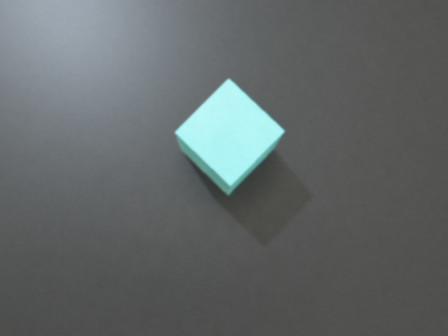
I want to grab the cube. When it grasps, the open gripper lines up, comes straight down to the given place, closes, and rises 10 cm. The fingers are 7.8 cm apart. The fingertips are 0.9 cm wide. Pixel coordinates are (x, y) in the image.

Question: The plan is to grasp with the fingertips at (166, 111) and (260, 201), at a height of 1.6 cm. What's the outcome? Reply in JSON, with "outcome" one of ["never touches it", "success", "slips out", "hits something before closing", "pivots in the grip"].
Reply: {"outcome": "success"}
